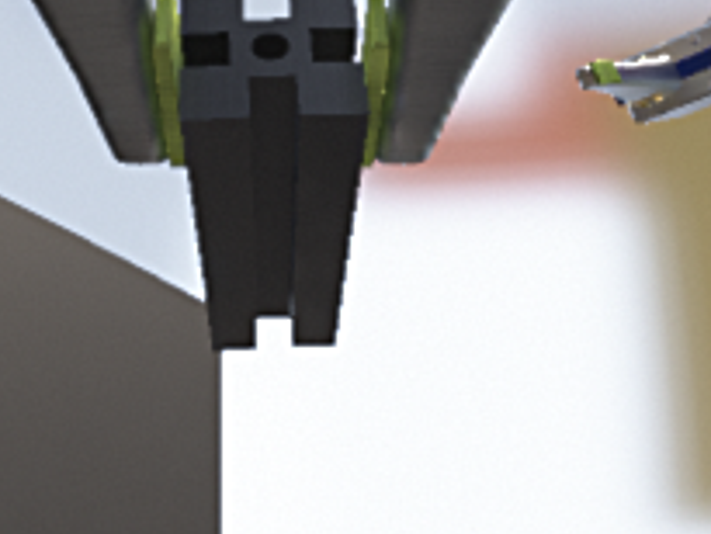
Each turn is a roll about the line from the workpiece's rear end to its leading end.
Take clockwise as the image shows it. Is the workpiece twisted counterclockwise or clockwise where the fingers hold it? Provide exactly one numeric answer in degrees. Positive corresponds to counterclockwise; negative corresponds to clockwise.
2.8
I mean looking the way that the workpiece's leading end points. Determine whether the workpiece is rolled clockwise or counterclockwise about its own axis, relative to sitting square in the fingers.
counterclockwise
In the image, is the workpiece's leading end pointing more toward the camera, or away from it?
away
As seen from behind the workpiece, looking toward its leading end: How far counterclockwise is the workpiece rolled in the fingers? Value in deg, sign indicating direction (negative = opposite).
2.8
